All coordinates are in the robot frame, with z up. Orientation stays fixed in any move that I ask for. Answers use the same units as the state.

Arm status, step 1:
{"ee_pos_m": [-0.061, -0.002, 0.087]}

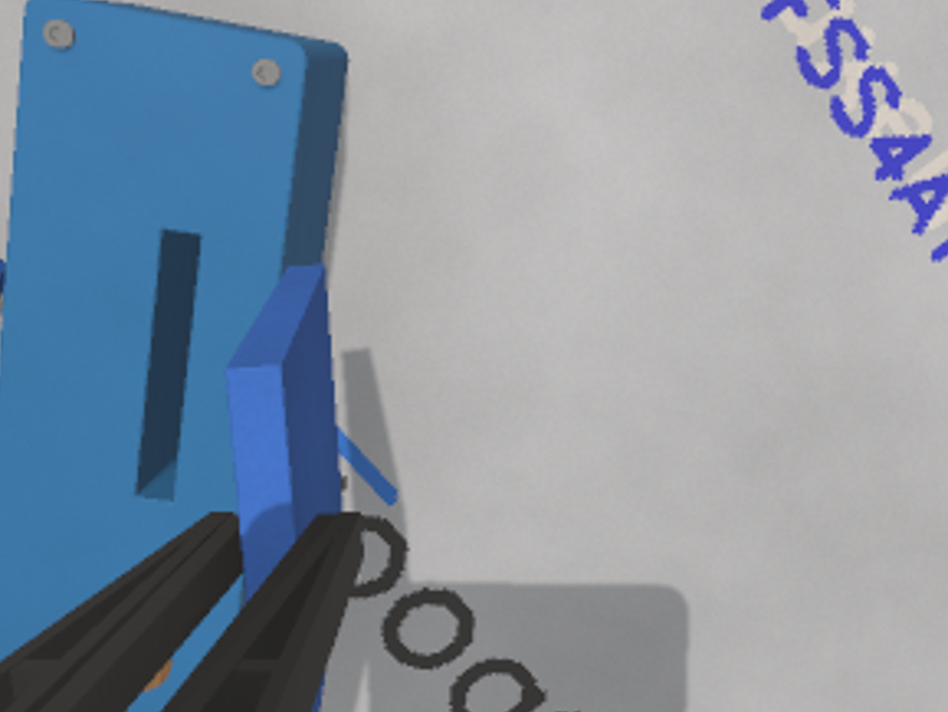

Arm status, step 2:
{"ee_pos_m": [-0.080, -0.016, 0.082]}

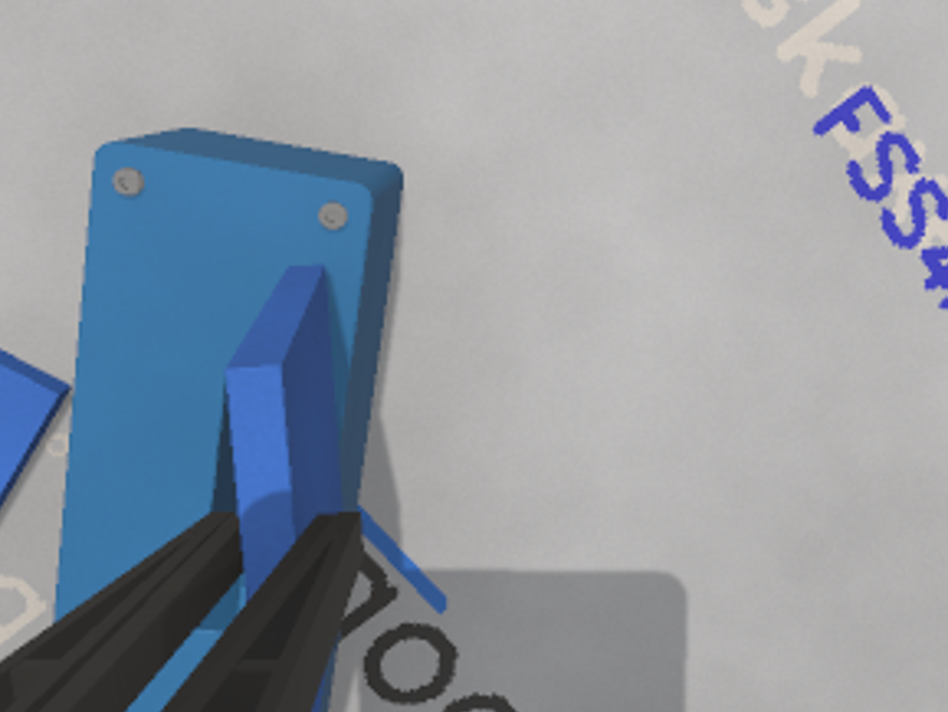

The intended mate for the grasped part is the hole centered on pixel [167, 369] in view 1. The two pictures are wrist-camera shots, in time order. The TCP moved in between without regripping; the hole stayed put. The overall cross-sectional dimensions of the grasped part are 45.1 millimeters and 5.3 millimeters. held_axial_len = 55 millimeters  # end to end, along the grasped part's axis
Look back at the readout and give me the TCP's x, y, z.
[-0.080, -0.016, 0.082]
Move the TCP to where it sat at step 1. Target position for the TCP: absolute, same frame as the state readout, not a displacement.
[-0.061, -0.002, 0.087]
